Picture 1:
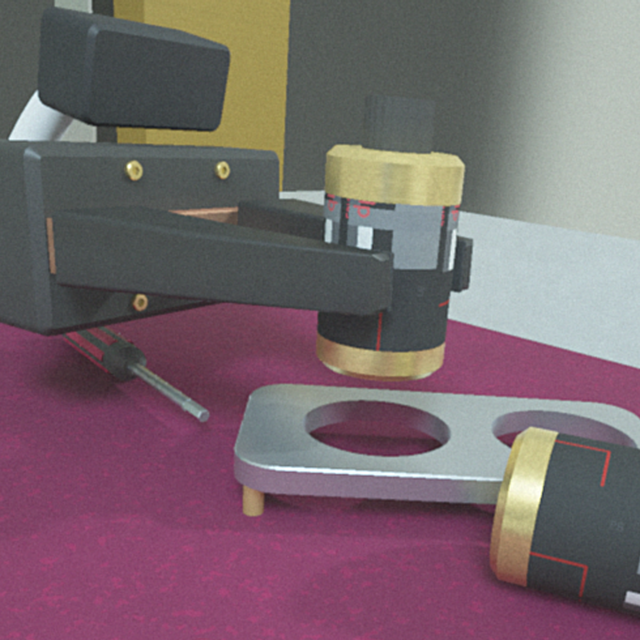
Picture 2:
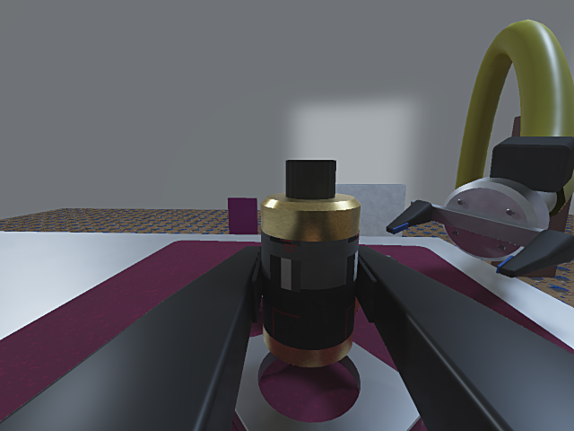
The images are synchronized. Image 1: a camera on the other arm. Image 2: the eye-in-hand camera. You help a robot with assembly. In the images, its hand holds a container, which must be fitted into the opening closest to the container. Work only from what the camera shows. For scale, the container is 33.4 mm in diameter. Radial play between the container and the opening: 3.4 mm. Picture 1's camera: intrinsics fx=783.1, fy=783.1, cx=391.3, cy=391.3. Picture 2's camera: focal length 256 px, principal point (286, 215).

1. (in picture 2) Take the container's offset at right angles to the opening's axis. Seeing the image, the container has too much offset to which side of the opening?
The left

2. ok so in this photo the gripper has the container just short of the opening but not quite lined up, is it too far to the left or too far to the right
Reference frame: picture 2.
too far to the left

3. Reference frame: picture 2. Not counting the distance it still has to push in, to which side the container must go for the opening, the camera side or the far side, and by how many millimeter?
To the far side, 1.8 mm.
